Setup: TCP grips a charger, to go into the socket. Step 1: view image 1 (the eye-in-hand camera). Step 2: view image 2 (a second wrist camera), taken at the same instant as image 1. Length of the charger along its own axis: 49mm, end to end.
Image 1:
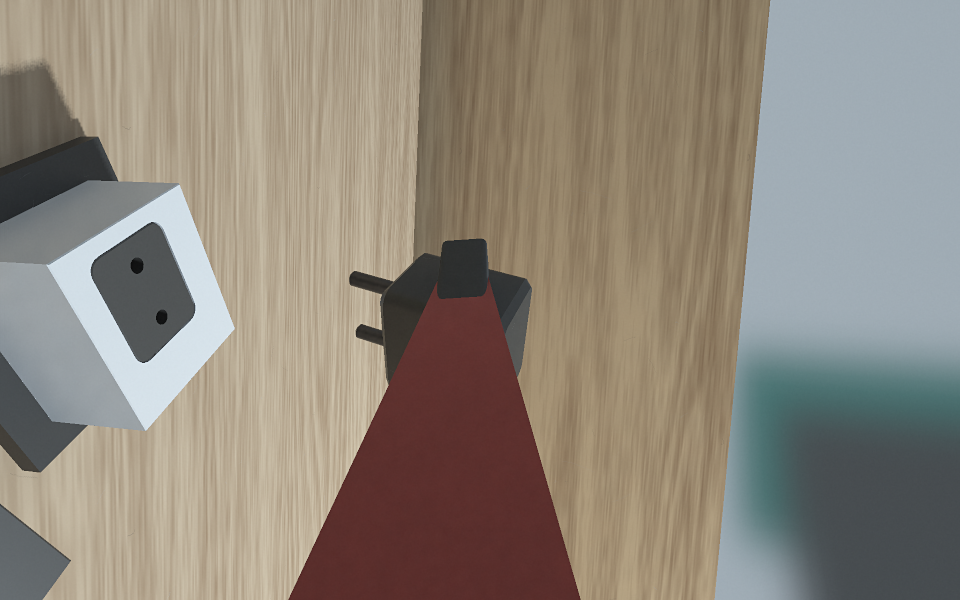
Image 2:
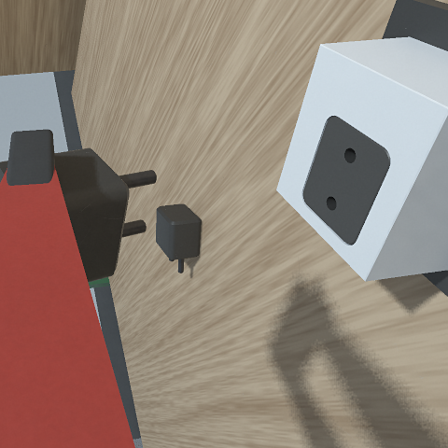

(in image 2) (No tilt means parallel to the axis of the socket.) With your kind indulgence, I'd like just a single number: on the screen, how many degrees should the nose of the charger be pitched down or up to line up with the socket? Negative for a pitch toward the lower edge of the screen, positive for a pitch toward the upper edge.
-5°
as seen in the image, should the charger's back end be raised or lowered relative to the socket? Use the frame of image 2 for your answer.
it should be raised.
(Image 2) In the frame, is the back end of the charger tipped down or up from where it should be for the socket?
down
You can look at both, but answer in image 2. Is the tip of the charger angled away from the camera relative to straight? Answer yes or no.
yes
